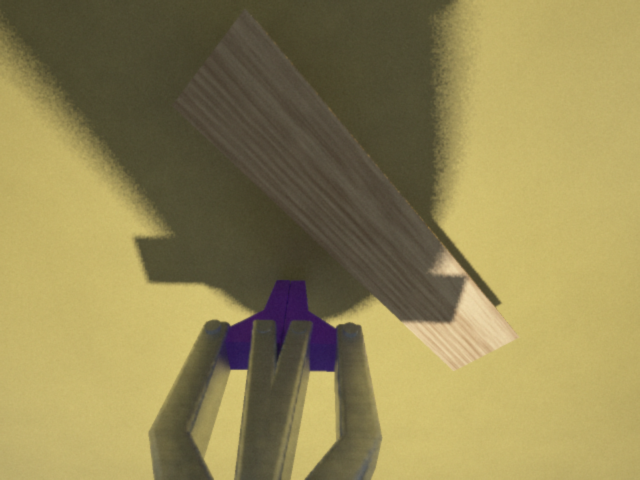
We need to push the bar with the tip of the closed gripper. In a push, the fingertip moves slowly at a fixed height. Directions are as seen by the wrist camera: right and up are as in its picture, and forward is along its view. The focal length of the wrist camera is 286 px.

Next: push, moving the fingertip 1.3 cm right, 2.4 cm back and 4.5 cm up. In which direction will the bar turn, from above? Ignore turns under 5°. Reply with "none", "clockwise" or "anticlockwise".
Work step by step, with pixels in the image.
The push goes from (291, 292) to (325, 160).
In the image, it goes mostly up.
The center of mass is at (376, 232). Projected to the push's height, it's at (374, 228).
The push's line passes left of the center of mass.
Pushing up, left of the center of mass, turns it clockwise.
Answer: clockwise

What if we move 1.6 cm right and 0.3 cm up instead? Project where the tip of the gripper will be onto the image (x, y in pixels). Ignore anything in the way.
(332, 284)
